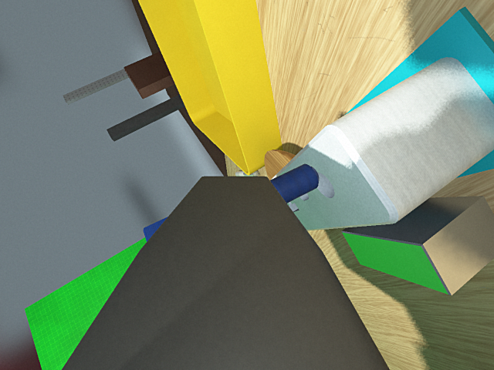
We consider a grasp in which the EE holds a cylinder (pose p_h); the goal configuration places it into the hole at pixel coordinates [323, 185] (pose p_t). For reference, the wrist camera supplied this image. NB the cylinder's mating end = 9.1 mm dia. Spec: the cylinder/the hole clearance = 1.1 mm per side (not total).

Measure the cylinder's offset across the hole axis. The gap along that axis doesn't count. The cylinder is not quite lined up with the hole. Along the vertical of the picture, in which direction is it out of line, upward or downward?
Upward

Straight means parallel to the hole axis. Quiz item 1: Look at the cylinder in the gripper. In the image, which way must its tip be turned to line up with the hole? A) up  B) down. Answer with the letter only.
A

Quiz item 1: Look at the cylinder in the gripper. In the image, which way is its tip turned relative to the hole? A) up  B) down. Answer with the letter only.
B

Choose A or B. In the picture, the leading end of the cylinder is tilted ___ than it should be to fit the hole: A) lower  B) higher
A

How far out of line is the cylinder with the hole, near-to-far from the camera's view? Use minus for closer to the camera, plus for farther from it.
-11.2 mm

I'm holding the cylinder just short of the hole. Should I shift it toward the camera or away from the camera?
I should shift it away from the camera.
